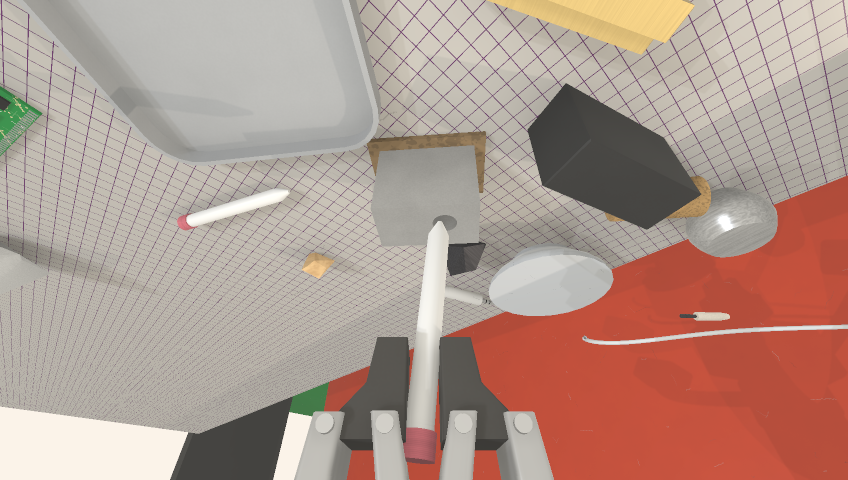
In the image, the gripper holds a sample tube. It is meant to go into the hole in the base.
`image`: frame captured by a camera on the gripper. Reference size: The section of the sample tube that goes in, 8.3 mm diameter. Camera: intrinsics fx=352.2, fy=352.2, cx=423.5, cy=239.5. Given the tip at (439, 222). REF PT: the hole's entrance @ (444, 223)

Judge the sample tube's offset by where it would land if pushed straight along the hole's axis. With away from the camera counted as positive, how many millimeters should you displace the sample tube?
16.7 mm
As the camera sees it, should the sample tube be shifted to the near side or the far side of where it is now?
the far side
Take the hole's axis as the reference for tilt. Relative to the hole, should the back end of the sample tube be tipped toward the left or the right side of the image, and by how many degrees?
Toward the right side, 5 degrees
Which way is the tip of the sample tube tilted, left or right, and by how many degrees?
Right, 5 degrees
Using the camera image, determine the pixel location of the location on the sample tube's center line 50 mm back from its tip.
(428, 336)
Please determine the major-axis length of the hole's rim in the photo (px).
24 px
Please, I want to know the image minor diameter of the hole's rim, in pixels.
16 px
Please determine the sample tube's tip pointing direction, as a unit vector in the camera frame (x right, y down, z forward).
[0.10, -0.78, 0.62]
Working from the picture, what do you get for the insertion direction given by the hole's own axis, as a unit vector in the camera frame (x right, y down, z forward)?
[0.02, -0.78, 0.62]
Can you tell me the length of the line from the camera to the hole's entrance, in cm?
16.8 cm
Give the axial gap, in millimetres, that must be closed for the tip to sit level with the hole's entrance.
14.0 mm
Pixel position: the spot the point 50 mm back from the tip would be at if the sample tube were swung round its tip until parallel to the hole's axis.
(440, 338)
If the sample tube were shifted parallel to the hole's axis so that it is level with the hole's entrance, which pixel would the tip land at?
(439, 198)
